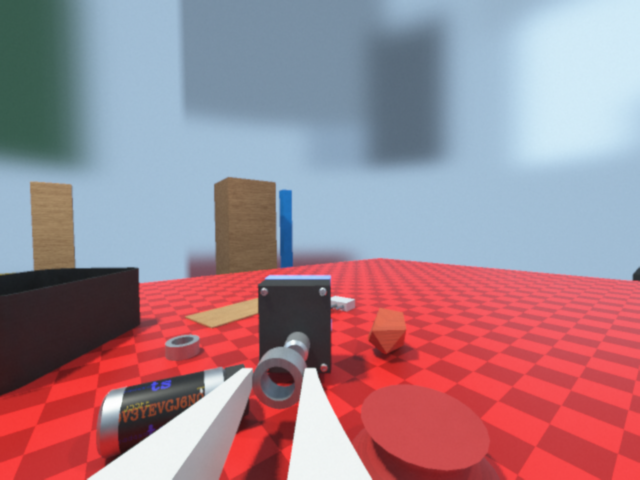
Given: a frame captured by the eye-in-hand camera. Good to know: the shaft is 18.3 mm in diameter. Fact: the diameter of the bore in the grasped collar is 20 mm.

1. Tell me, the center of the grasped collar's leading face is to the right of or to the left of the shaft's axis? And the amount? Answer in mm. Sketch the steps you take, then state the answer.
Leading end at (283, 370), shaft at (294, 354)
Gap along the axis ≈ 24.2 mm
Pushed straight on, it lands at (289, 352)
Its miss has a component of 5.6 px left
Scale that way ≈ 1.43 px/mm
Offset = 5.6 / 1.43 = 3.9 mm
So: 3.9 mm left
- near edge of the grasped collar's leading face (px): (290, 348)
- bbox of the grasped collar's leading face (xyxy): [259, 346, 307, 394]
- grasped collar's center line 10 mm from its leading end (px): (279, 380)
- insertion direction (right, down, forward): [0.04, -0.03, 1.00]
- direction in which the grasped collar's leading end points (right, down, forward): [0.10, -0.07, 0.99]
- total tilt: 4°
